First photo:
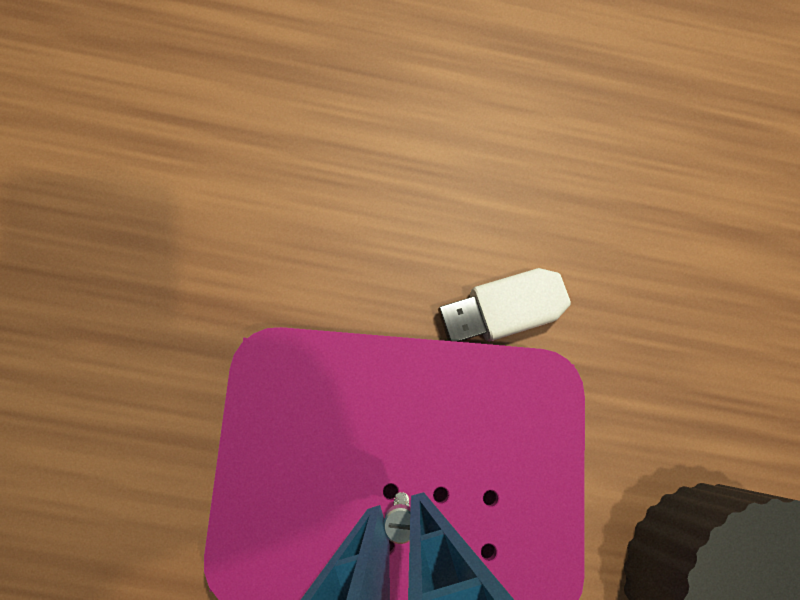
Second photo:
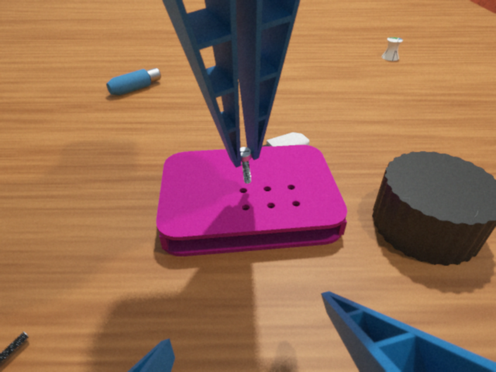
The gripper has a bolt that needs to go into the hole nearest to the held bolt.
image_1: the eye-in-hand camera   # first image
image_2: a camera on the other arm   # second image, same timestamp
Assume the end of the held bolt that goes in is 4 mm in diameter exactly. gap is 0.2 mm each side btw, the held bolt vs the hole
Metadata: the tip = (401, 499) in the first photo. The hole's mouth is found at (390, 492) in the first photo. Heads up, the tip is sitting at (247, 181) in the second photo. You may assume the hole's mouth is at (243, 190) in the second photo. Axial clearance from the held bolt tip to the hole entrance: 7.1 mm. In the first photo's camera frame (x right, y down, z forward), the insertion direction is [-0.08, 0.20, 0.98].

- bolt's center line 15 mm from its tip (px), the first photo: (400, 516)
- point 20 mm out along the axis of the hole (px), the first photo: (396, 504)
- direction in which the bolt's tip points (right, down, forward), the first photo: [0.01, 0.10, 0.99]
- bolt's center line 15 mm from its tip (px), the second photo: (245, 161)
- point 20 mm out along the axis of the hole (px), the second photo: (242, 162)
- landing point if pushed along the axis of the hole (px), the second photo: (247, 190)
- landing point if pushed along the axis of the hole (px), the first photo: (399, 495)

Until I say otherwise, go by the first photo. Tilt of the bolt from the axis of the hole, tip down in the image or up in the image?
up

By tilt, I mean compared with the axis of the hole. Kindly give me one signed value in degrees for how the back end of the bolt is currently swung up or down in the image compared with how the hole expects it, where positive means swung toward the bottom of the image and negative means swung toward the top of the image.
+6°

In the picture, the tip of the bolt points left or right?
right

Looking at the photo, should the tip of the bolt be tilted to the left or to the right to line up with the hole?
To the left.

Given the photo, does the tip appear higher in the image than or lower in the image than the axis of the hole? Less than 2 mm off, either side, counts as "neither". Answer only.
neither

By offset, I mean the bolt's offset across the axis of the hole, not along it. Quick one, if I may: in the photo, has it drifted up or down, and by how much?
Down, 0.9 mm

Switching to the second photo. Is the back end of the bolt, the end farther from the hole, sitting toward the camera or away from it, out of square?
Toward the camera

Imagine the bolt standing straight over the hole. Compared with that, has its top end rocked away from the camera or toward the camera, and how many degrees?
Toward the camera, 6 degrees.

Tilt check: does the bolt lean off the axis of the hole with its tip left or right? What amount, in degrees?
4° right

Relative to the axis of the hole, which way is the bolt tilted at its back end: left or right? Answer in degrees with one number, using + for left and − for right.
4
